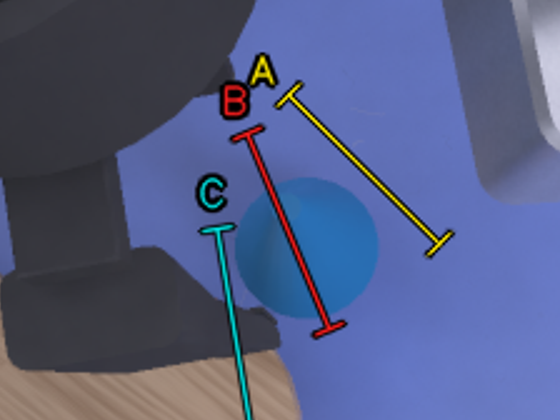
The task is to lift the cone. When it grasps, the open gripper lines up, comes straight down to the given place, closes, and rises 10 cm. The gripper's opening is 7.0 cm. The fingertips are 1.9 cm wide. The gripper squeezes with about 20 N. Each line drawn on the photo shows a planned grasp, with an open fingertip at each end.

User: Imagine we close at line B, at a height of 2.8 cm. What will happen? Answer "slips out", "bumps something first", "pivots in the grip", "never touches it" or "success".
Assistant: success
